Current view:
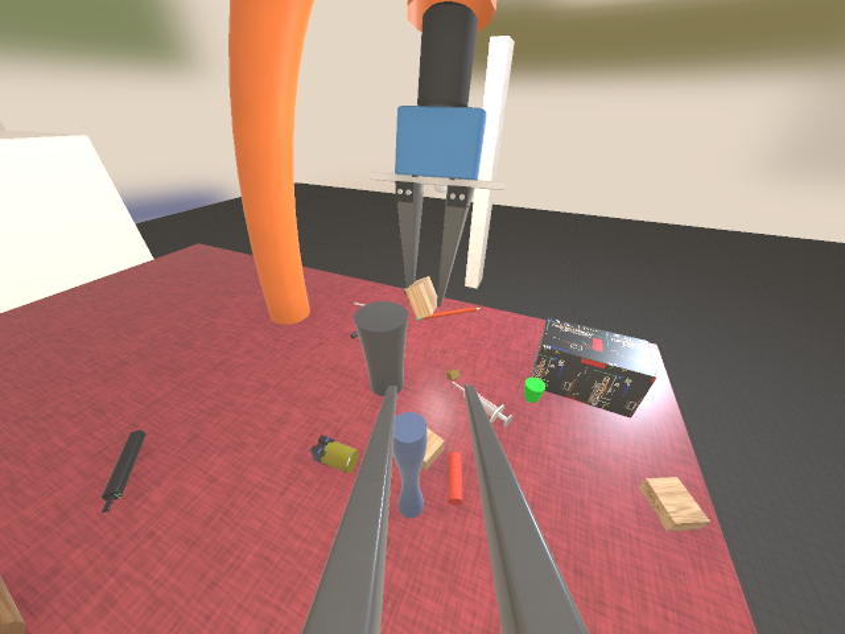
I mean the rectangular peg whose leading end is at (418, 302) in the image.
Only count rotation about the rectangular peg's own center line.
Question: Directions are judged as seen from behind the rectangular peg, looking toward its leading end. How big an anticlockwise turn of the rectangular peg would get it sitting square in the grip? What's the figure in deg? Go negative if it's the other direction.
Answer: 27
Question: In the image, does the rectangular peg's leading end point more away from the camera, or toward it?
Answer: Toward
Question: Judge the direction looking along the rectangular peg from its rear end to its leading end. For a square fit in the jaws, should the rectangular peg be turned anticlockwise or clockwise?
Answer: Anticlockwise
